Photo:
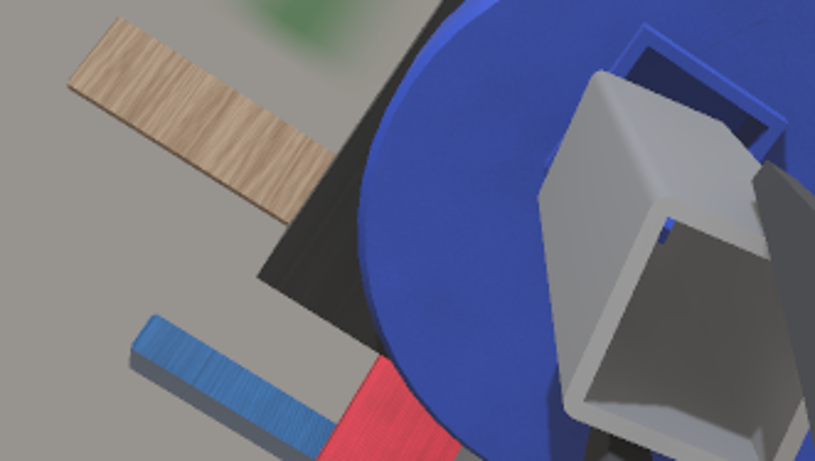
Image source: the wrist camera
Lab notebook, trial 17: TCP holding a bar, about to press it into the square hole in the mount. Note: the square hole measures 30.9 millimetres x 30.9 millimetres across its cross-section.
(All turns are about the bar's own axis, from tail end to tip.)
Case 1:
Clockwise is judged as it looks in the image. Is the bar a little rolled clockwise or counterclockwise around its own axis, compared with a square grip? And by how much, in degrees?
Counterclockwise, 10°

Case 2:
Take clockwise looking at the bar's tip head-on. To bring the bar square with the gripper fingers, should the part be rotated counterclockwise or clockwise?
Counterclockwise
